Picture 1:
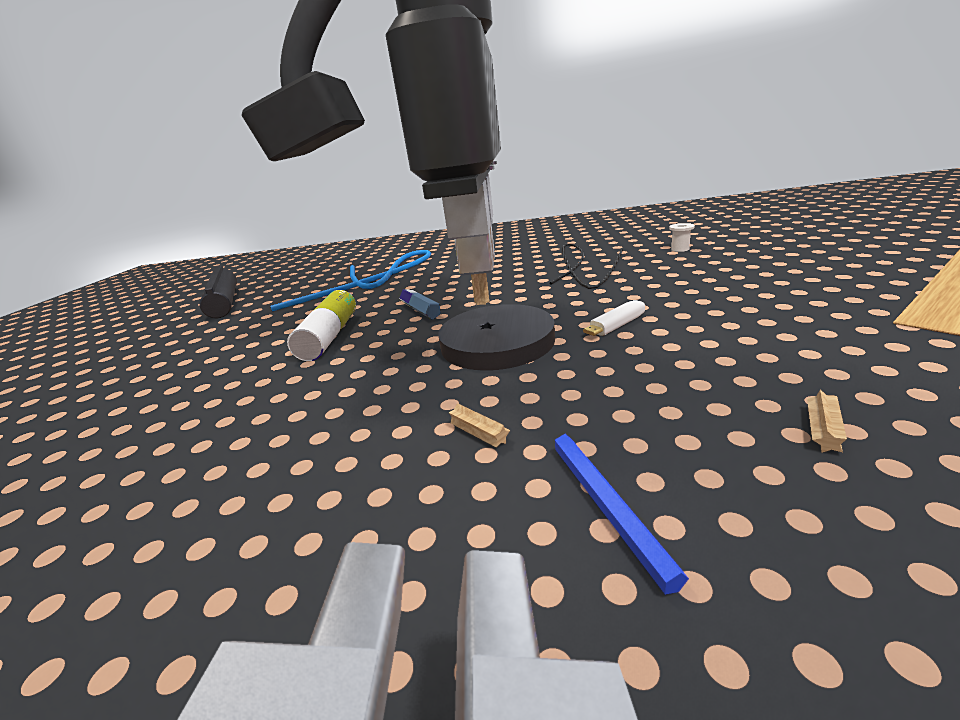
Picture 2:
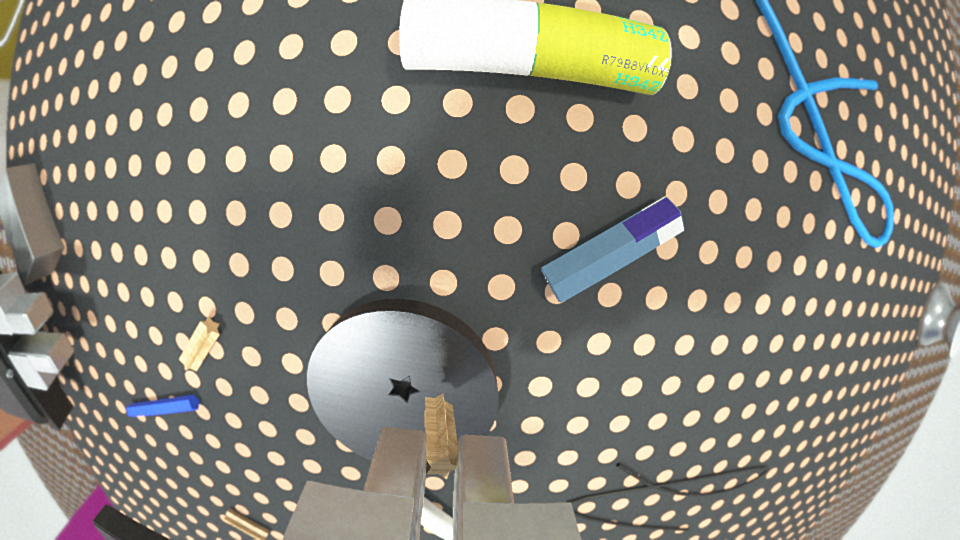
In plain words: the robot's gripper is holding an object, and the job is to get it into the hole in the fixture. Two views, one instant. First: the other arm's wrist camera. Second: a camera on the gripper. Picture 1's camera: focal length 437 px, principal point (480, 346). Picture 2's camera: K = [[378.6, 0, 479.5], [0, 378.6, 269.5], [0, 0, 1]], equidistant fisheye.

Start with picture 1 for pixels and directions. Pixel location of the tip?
(481, 303)
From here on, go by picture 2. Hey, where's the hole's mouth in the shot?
(402, 389)
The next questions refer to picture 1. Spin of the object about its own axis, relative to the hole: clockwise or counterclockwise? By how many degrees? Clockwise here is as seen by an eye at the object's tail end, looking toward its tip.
3° counterclockwise
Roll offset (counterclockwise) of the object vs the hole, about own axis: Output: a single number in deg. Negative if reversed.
3
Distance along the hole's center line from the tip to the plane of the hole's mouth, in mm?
9 mm
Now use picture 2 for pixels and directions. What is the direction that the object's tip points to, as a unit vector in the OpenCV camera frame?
[-0.13, -0.29, 0.95]
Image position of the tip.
(437, 404)
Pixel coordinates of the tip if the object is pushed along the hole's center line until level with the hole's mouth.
(439, 387)
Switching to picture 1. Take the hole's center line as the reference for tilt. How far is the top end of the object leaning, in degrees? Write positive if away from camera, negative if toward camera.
+6°
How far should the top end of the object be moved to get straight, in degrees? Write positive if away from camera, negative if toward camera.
-6°
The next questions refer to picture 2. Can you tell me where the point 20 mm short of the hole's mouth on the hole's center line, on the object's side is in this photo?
(392, 428)
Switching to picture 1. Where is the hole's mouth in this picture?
(486, 325)
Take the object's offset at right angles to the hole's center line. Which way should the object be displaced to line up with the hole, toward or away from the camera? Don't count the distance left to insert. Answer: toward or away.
toward
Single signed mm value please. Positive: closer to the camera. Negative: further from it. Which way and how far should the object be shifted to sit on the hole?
12
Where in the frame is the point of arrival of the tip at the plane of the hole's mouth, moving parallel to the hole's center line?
(483, 318)
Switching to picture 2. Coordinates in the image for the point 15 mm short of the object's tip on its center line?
(439, 437)
